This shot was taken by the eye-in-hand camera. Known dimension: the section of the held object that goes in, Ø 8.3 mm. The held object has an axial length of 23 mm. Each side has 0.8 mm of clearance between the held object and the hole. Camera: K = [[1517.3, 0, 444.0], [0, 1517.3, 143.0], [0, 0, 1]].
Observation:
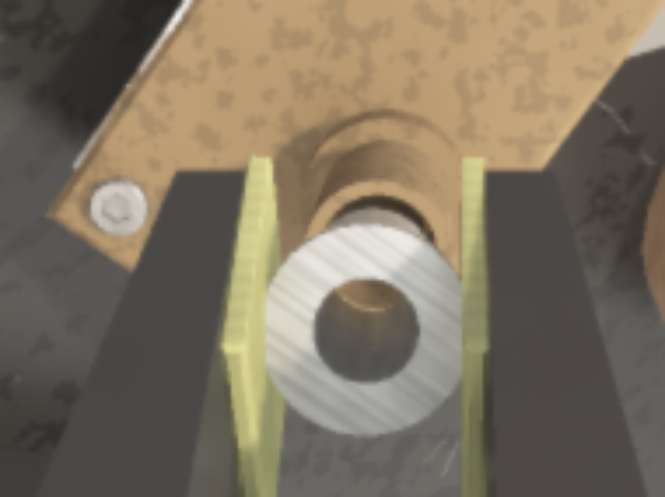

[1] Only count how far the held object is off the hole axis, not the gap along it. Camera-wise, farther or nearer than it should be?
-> Nearer
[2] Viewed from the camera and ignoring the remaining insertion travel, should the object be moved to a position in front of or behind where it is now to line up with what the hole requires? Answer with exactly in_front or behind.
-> behind
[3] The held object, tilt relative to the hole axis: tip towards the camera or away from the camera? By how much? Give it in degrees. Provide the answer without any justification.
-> away, 9°
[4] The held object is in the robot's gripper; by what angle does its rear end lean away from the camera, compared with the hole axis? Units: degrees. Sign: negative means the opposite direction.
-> -9
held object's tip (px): (372, 269)
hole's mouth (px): (378, 251)
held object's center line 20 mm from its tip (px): (367, 321)
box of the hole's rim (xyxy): [319, 194, 436, 307]
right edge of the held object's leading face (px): (433, 278)
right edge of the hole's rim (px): (436, 260)
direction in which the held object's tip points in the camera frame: [-0.03, -0.06, 1.00]
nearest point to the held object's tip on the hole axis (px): (362, 351)
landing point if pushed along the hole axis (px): (386, 184)
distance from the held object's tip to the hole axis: 5.9 mm
